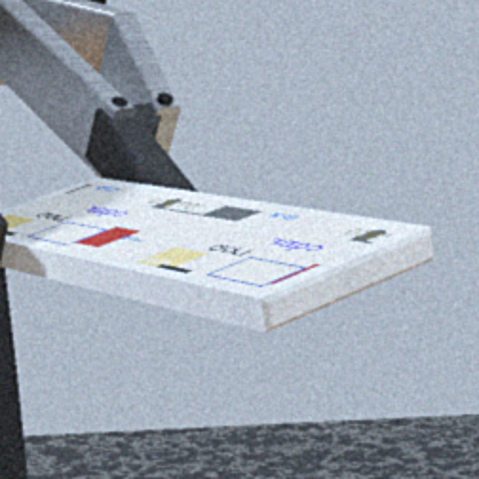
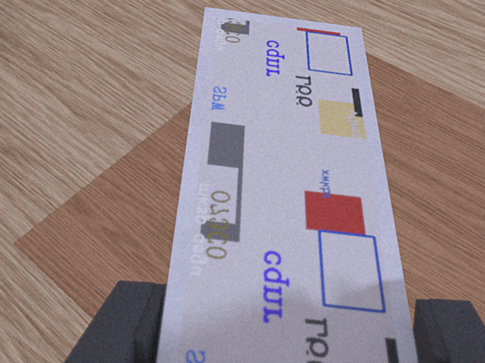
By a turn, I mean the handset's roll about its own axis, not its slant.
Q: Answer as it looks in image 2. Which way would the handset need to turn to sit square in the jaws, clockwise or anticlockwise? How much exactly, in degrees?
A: 10° anticlockwise
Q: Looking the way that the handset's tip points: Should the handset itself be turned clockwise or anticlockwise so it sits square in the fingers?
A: anticlockwise
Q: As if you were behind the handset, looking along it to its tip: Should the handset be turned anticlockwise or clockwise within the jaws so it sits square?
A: anticlockwise
